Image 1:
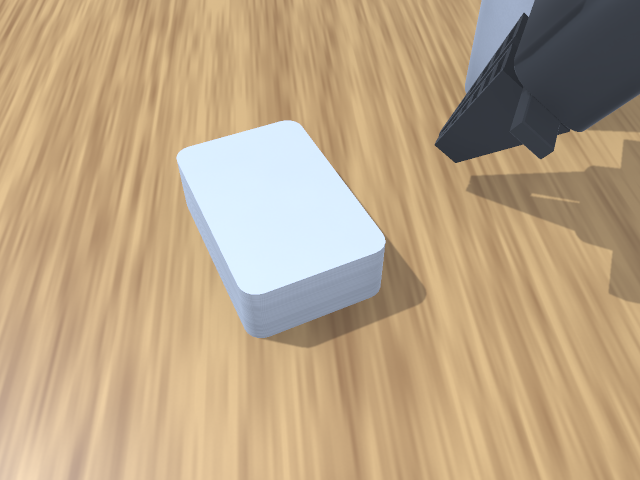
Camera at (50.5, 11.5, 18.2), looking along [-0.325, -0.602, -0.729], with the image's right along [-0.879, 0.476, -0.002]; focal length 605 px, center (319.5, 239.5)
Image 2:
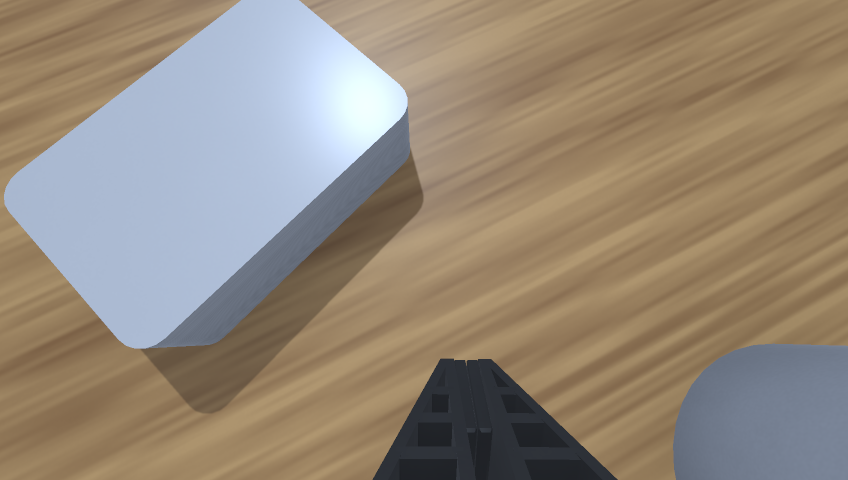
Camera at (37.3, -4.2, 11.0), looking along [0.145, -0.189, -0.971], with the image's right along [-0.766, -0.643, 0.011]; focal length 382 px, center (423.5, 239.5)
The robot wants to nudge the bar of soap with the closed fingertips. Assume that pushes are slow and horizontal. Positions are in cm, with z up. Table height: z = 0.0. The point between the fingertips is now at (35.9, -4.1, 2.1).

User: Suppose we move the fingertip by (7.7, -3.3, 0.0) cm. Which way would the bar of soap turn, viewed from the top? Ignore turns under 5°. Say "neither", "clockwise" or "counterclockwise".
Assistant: counterclockwise

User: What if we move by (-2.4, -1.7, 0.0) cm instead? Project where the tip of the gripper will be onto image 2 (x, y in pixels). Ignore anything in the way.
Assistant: (599, 392)

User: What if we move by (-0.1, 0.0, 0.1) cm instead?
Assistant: (468, 385)
